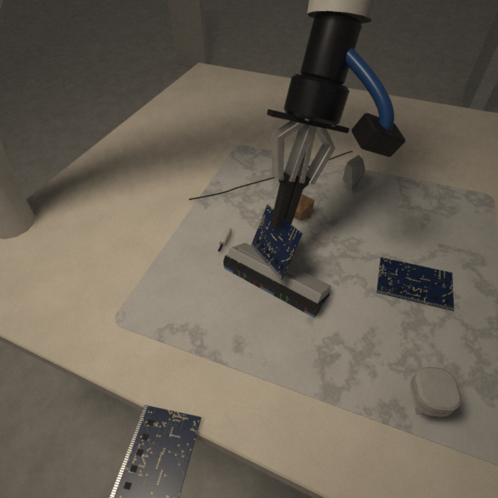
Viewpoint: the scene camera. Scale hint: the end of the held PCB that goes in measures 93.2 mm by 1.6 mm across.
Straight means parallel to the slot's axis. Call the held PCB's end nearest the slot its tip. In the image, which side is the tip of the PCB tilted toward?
Left
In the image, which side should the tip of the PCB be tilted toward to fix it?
Right
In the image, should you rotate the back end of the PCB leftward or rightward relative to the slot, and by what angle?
Leftward, 4°
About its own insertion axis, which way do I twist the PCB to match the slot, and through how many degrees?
Counterclockwise, through 36 degrees.
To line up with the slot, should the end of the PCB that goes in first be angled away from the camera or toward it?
away
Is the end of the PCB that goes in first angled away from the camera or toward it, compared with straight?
toward
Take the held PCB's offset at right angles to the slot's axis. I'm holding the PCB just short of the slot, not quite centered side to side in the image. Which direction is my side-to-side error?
Leftward.
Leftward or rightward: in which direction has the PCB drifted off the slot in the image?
Leftward
